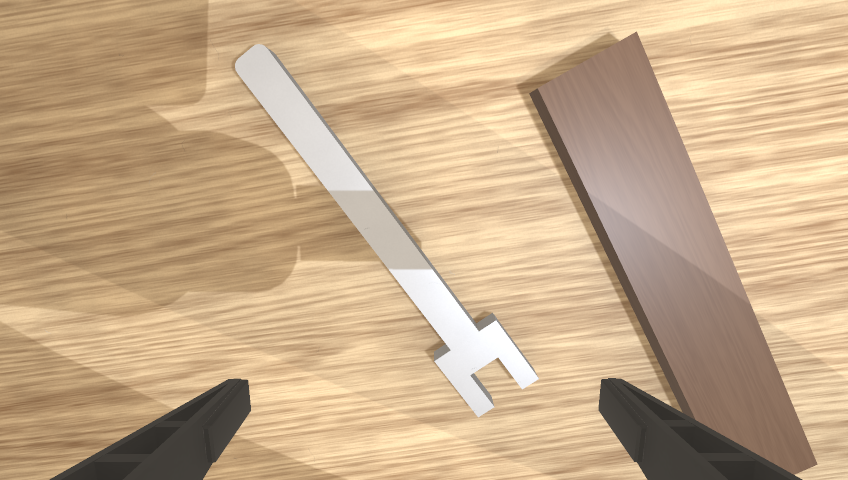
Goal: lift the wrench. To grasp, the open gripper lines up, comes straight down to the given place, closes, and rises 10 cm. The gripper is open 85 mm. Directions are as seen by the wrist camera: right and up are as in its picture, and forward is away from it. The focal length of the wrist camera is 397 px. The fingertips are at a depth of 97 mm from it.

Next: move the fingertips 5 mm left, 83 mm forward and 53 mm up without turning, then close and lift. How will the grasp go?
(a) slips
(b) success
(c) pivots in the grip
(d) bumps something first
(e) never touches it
c

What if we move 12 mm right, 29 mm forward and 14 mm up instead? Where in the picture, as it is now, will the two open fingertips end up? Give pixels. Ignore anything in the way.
[326, 315] and [595, 315]

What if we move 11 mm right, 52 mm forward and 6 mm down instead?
[340, 357] and [567, 357]

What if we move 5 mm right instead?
[270, 394] and [619, 394]

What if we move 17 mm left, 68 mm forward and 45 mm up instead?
[281, 221] and [486, 221]
